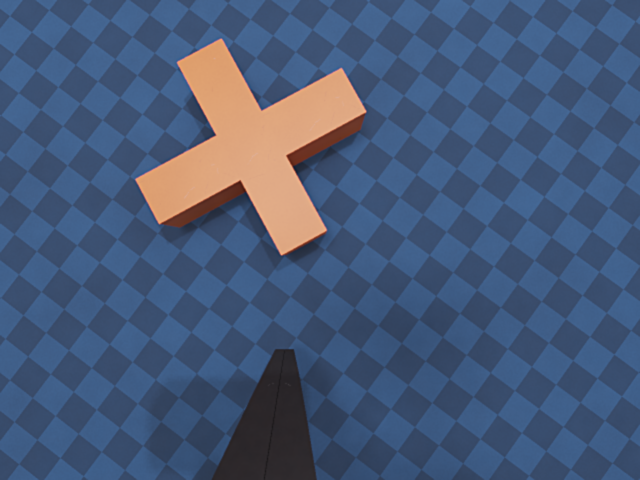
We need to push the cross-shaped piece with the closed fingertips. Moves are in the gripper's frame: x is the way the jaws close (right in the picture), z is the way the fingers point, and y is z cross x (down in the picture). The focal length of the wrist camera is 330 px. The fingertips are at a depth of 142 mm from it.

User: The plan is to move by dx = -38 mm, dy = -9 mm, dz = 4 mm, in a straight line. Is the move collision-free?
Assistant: Yes

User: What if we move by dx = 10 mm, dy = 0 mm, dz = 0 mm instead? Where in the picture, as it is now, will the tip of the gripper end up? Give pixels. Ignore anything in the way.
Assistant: [309, 363]
